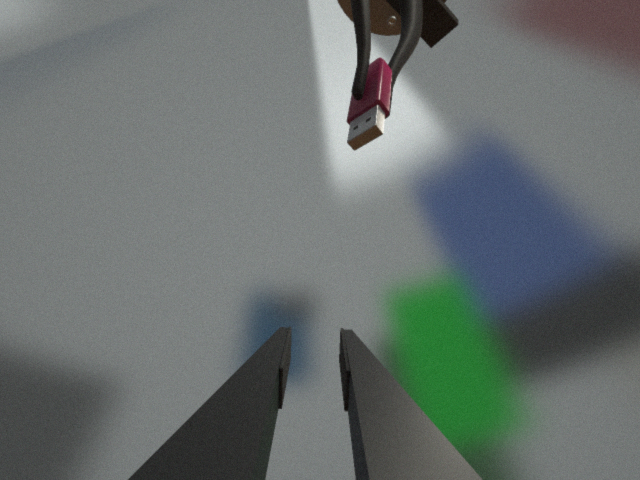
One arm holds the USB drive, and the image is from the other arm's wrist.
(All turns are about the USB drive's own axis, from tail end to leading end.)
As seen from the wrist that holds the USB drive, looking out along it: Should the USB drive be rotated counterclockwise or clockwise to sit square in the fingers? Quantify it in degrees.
clockwise, 10°
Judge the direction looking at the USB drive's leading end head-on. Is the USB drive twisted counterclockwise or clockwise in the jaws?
clockwise
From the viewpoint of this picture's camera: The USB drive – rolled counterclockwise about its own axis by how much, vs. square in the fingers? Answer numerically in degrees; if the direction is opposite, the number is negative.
-10
